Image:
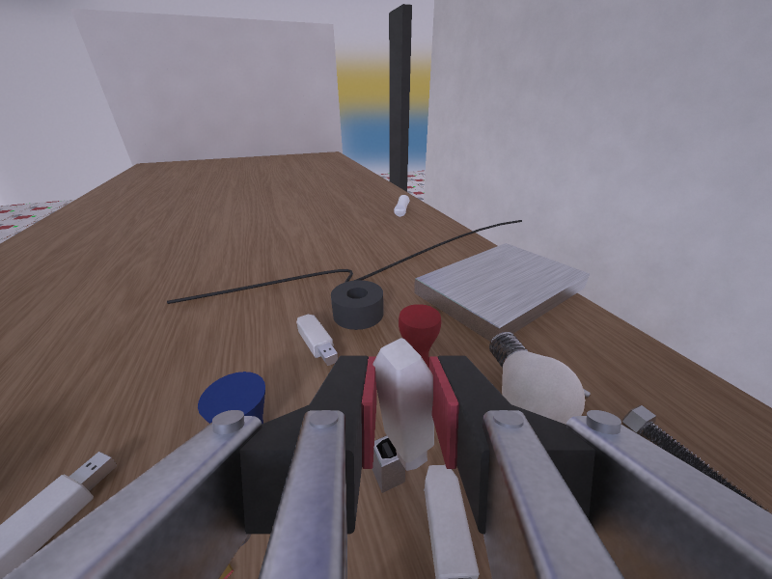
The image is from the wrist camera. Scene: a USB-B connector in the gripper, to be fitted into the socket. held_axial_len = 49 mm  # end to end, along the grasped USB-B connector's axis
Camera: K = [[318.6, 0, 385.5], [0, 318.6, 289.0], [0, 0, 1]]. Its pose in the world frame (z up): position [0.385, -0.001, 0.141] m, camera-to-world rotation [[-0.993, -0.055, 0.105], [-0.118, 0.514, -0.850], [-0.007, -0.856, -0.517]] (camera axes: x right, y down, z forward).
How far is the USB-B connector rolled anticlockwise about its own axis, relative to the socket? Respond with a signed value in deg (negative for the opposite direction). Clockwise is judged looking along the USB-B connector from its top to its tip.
7
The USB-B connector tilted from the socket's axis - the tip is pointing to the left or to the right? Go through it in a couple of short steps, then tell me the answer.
Tip at [410, 457]
30 mm back along its center line: [405, 401]
If it were straight, that would be at [414, 394]
The difference has a component of 9.4 px to the left
At about 3.64 px/mm, that's 9.4 / 3.64 = 2.6 mm
Its top leans asin(2.6 / 30) = 5° that way, so its tip points to the right
Answer: right
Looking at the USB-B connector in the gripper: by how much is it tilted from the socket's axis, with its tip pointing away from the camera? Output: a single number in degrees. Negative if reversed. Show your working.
If it were straight, the USB-B connector would be seen about 31° from end-on
It's seen about 27° from end-on
Its top leans 31 - 27 = 4° nearer to the camera, so its tip points further from the camera
Answer: 4
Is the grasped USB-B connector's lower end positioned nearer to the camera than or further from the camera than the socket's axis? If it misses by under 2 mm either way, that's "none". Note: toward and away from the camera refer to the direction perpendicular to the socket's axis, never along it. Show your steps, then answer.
Tip at [410, 457], socket at [387, 448]
Gap along the axis ≈ 20.9 mm
Pushed straight in, it lands at [409, 491]
Its miss has a component of 41.6 px nearer to the camera
Scale that way ≈ 2.6 px/mm
Offset = 41.6 / 2.6 = 16.0 mm
Answer: nearer
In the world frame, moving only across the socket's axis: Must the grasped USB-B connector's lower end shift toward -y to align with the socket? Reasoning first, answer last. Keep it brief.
Move to the right ≈ -8.4 mm, along [-1.00, -0.07, 0.00]
Move further from the camera ≈ 16.0 mm, along [0.07, -1.00, 0.00]
y: -8.4 × -0.07 + 16.0 × -1.0 = -15.4 mm
Answer: yes
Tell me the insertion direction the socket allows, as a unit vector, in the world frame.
[0.00, 0.00, -1.00]
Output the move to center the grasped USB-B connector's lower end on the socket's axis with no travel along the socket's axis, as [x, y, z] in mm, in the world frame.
[9.4, -15.4, 0.0]
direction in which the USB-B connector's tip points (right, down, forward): [0.10, 0.81, 0.57]
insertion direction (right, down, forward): [0.01, 0.86, 0.52]
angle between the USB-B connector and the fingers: 63°
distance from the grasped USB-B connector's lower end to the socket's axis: 18.0 mm
